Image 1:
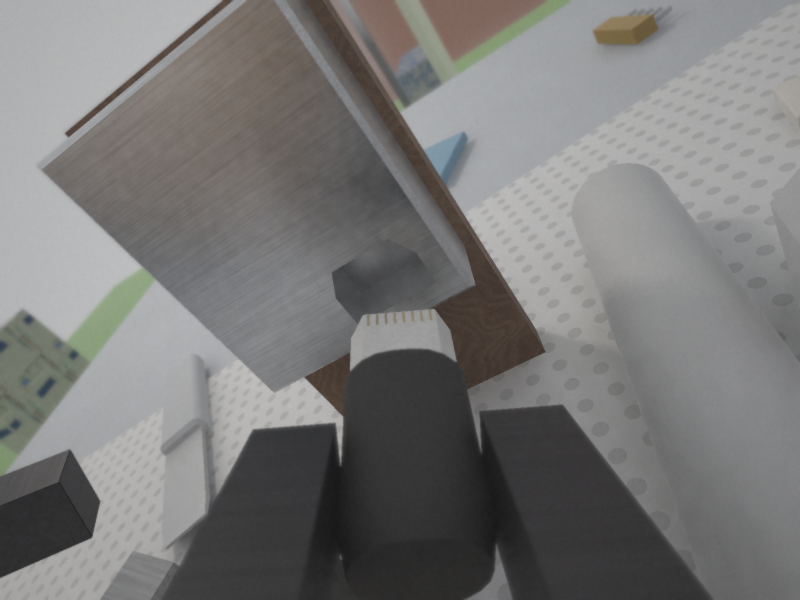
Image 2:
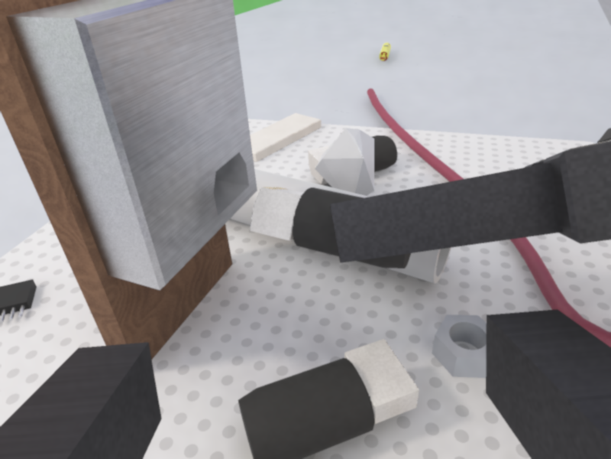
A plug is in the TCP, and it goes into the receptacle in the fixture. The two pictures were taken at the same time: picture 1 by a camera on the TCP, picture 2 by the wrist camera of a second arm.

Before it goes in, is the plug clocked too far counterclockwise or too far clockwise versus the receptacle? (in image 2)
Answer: clockwise
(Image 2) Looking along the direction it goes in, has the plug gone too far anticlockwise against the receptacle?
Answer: No
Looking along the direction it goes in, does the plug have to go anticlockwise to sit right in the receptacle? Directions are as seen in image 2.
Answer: Yes
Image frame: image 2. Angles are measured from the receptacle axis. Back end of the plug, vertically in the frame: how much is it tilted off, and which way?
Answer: 2°, down
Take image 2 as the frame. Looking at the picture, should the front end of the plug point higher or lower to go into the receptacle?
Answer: lower
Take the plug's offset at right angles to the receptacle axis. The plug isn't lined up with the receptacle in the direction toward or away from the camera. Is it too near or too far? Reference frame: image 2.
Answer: Too far
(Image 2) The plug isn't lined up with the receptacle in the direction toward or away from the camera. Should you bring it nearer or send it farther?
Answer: Nearer
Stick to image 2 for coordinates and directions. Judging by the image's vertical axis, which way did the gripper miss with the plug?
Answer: Down
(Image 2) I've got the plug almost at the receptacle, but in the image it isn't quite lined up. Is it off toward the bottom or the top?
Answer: bottom
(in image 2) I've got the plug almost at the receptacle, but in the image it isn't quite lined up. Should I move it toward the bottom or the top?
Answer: top
